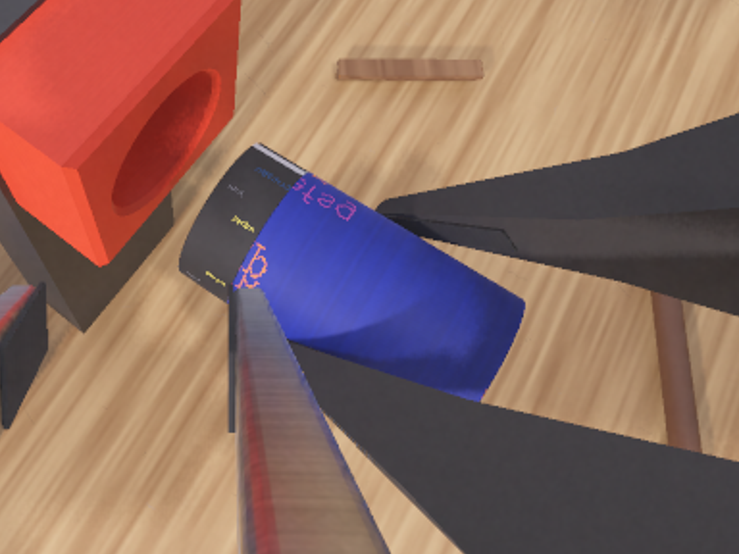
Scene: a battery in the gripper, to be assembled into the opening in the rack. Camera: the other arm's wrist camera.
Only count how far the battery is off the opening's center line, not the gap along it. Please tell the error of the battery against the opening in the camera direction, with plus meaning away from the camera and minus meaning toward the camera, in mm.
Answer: +13.0 mm

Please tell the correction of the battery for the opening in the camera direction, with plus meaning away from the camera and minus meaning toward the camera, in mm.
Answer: -13.0 mm

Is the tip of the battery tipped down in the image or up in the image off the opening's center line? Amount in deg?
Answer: down, 3°

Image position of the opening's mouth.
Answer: [168, 143]

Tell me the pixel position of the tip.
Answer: [221, 207]

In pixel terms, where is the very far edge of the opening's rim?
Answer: [186, 157]

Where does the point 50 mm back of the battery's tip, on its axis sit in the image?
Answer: [429, 340]

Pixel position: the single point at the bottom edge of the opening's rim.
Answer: [122, 210]

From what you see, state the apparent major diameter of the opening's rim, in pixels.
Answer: 161 px

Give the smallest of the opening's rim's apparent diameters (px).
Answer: 51 px

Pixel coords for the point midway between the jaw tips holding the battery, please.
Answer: [331, 280]

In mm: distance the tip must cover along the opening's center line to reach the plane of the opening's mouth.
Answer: 14.0 mm

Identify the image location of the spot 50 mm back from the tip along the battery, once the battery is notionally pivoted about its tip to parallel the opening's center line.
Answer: [423, 349]

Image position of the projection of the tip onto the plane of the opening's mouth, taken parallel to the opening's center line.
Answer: [171, 172]
